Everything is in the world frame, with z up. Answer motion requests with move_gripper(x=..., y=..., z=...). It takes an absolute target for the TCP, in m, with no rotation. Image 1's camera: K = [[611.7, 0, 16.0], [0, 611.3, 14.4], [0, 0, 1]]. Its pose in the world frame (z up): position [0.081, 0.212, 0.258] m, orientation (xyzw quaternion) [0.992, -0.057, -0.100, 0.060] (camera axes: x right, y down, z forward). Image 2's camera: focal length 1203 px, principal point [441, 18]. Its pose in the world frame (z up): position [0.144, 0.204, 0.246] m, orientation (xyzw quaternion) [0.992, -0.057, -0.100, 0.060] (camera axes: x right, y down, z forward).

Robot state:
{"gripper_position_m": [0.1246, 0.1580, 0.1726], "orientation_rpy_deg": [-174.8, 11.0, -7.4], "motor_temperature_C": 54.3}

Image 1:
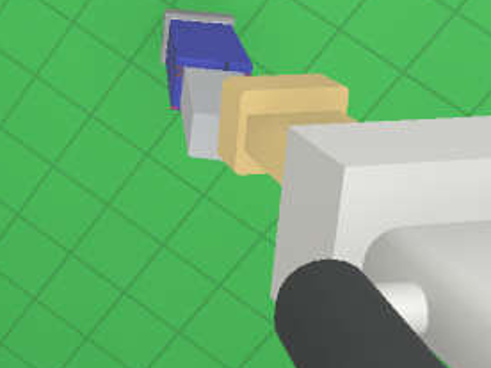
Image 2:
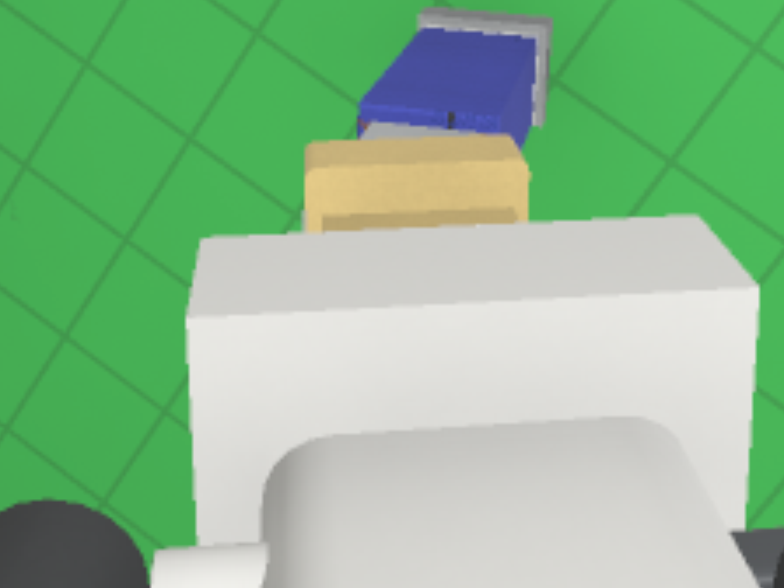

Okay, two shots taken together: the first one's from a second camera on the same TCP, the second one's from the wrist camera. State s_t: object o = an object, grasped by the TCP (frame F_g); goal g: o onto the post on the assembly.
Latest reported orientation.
[-174.8, 11.0, -7.4]

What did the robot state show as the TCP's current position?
[0.1246, 0.1580, 0.1726]

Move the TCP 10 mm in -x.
move_gripper(x=0.1146, y=0.1580, z=0.1726)
